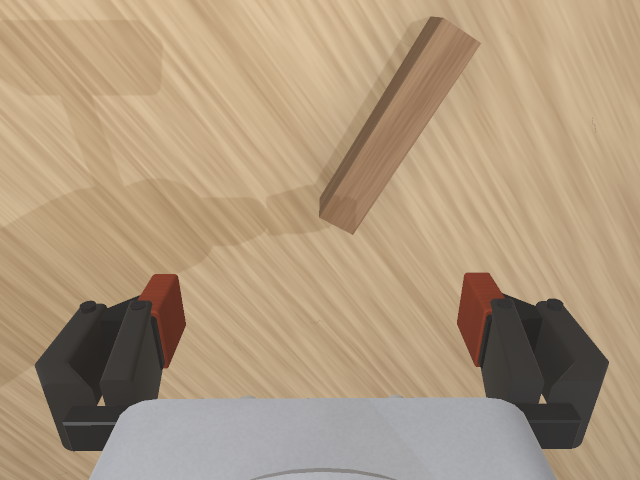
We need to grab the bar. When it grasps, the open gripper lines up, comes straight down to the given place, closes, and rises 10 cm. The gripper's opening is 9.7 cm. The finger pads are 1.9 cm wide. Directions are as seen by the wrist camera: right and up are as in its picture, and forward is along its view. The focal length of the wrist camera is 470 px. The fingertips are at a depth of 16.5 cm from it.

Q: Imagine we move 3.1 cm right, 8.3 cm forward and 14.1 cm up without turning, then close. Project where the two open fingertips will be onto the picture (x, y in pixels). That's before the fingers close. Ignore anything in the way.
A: [287, 13] and [472, 12]

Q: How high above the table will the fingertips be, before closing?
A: 1.7 cm

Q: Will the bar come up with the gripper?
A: No.

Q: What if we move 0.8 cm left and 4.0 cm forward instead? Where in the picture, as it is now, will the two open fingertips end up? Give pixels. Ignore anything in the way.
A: [191, 288] and [415, 287]

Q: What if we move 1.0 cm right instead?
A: [211, 300] and [488, 299]

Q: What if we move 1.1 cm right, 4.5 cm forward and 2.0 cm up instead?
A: [236, 242] and [454, 241]

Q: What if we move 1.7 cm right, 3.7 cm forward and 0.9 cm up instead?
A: [248, 267] and [474, 266]

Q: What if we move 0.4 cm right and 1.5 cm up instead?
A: [194, 257] and [471, 255]

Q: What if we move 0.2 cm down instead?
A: [182, 307] and [459, 305]

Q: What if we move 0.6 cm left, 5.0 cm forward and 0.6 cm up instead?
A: [200, 272] and [413, 271]

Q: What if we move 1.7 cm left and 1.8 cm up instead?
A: [135, 249] and [412, 247]
